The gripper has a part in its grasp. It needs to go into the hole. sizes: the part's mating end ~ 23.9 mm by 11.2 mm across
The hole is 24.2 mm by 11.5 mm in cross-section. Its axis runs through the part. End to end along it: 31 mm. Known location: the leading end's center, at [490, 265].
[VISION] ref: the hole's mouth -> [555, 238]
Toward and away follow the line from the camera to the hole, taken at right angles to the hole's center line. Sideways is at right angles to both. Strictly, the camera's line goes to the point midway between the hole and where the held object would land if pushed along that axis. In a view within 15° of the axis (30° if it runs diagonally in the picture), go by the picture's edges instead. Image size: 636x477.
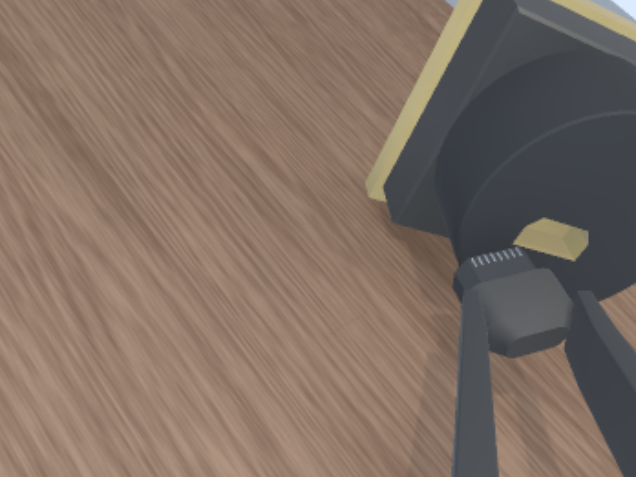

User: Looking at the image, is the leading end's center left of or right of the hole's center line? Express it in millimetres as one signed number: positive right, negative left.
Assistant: -20
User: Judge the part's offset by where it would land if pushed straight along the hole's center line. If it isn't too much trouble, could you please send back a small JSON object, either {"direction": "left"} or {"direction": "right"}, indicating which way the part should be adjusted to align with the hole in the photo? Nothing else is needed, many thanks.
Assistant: {"direction": "right"}
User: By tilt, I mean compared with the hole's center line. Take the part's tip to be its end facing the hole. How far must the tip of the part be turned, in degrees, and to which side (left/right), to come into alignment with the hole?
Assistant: 8 degrees, right
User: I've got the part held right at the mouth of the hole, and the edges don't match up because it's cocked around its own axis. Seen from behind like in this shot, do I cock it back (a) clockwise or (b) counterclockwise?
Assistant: a
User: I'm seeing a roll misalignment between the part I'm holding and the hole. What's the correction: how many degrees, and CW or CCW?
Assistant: 25° CW
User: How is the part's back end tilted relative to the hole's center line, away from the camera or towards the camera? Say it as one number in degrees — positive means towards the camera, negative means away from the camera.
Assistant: -6
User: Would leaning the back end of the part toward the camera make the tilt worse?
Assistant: No
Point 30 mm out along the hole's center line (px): [590, 311]
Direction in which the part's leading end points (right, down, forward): [-0.33, -0.75, 0.57]
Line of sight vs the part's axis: 53°
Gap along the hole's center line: 3 mm
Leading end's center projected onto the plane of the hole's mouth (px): [487, 257]
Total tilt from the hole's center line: 10°
